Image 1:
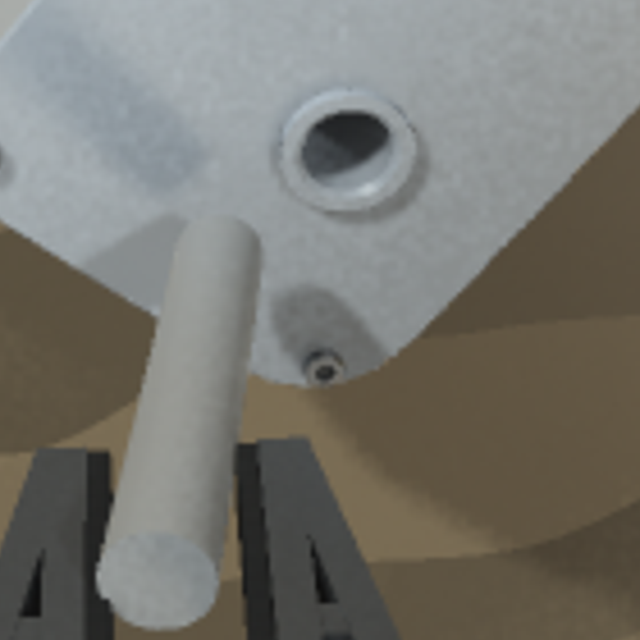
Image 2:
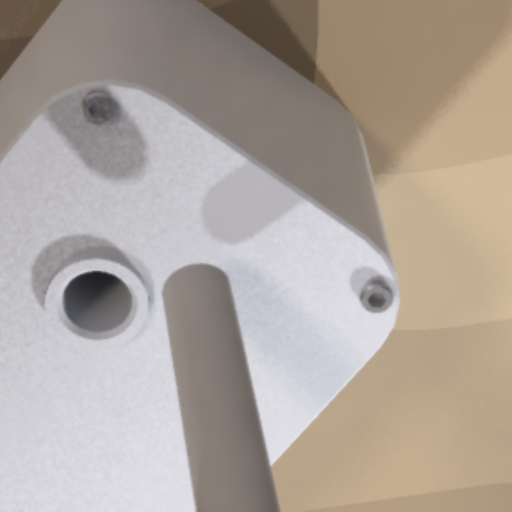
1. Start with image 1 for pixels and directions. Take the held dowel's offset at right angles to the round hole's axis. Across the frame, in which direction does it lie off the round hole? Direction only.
left

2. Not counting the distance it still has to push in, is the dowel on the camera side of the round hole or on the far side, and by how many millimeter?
On the far side, 4 mm.

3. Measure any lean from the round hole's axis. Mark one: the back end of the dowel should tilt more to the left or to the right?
right

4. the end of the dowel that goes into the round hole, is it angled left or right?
right

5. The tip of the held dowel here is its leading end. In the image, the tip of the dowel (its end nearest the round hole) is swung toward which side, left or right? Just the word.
right

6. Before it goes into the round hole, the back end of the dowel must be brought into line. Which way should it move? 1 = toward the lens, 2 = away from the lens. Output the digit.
2

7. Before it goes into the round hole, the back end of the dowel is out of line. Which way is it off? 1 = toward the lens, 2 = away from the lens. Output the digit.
1
